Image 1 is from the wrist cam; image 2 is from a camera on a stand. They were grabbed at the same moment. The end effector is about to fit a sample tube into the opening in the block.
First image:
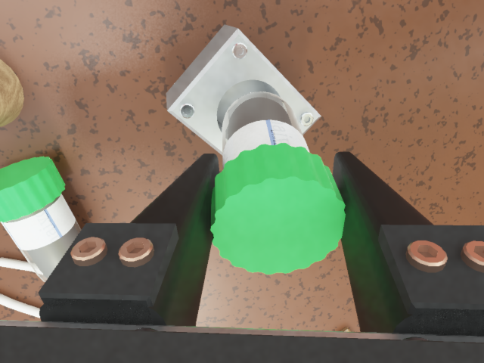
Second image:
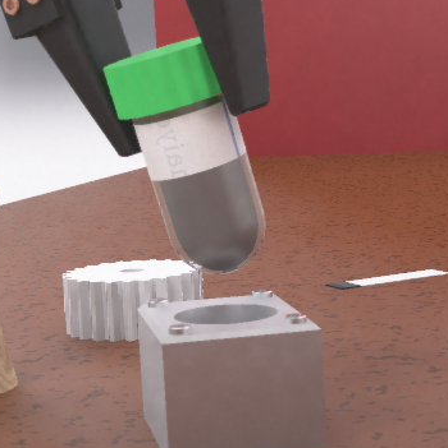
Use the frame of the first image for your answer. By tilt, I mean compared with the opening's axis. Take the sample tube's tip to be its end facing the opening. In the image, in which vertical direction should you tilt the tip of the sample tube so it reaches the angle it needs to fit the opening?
Down
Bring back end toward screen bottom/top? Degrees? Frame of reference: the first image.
Toward screen top, 12°
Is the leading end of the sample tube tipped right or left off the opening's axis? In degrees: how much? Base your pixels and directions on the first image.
Right, 8°
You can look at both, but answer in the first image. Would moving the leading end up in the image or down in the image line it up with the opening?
Down
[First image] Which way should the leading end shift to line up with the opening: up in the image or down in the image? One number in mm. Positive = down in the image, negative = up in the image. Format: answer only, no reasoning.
3.8
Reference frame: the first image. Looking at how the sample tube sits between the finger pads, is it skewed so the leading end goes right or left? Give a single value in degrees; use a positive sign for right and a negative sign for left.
-7
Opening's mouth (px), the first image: (250, 114)
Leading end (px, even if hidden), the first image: (256, 113)
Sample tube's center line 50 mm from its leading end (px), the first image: (273, 198)
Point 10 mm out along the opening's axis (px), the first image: (256, 121)
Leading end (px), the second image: (230, 270)
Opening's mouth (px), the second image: (225, 313)
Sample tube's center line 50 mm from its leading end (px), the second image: (177, 94)
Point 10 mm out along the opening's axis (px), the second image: (223, 277)
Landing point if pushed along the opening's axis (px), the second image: (232, 311)
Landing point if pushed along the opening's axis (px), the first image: (249, 105)
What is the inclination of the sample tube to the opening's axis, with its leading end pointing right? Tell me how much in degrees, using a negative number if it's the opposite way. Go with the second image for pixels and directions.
13
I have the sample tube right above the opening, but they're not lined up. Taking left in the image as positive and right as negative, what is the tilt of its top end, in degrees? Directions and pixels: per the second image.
13°
